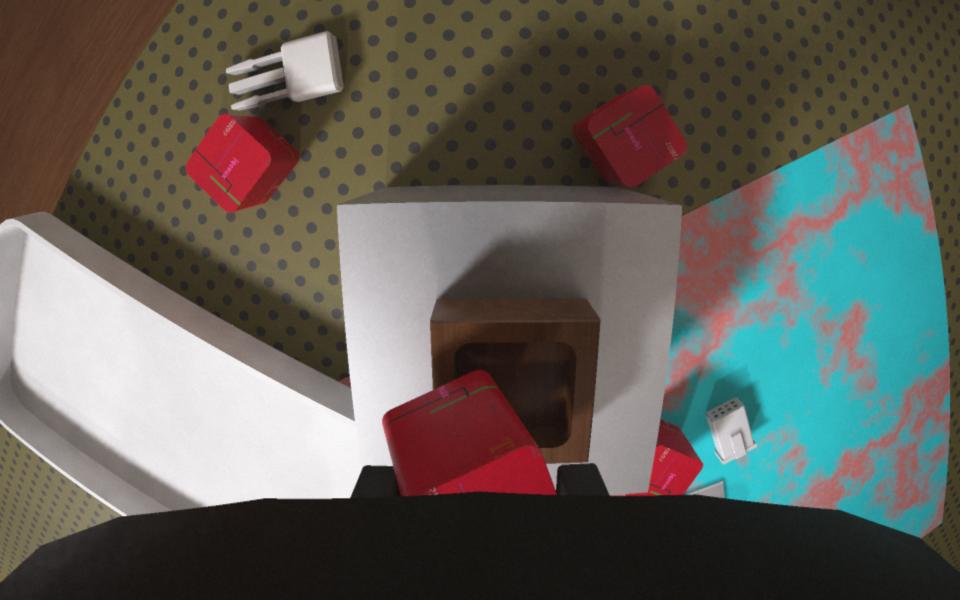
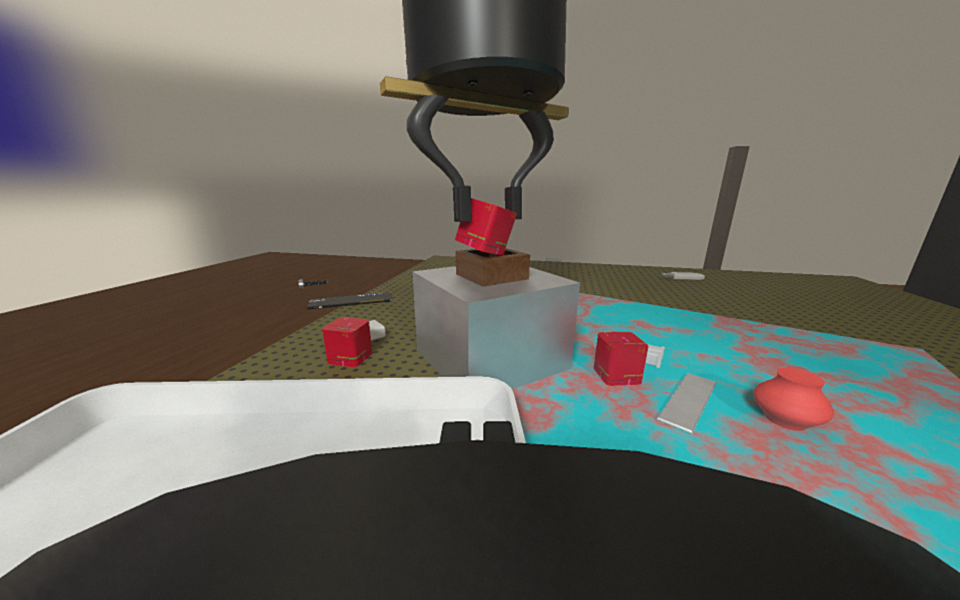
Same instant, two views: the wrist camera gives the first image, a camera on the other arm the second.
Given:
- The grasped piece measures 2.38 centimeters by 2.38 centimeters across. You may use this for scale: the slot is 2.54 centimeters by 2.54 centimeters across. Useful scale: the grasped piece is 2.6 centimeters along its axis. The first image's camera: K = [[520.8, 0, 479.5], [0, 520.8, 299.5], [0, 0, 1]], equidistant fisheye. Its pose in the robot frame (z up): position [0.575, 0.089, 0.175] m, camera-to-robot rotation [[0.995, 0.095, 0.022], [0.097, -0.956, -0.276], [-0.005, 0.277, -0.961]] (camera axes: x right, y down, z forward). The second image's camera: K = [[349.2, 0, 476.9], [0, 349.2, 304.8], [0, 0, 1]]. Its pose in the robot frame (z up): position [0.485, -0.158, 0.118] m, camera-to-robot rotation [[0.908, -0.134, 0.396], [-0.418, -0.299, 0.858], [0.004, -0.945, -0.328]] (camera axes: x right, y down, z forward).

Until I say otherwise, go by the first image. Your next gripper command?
Tilt the grasped piece's tail end 18° left and 5° closer to the camera, pivoting on its leading end. Twist it 20° clockwise, as seen from its tail end. Shift the grasped piece 13.1 mm right and 5.7 mm closer to the camera. Then slide it straight in.
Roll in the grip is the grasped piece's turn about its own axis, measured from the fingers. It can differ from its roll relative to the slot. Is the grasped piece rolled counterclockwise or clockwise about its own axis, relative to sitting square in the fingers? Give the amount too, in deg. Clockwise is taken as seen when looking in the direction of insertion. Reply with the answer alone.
counterclockwise, 19°
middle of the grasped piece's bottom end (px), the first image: (452, 433)
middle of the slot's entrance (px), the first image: (514, 398)
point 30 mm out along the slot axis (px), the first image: (524, 481)
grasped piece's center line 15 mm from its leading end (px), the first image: (473, 478)
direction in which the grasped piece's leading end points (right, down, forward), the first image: [-0.30, -0.35, 0.89]
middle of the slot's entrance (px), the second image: (492, 252)
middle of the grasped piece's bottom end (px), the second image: (479, 247)
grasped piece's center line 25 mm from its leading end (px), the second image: (492, 206)
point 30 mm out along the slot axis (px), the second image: (492, 203)
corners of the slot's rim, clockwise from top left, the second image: (465, 251), (497, 247), (519, 253), (485, 257)
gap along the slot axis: 4.9 mm
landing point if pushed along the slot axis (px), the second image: (479, 255)
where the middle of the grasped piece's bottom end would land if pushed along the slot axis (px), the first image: (453, 421)
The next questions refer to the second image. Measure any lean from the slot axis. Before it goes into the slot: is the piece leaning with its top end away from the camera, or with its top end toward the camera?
away
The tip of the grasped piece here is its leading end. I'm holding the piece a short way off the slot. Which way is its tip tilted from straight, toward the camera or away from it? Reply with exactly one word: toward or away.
toward
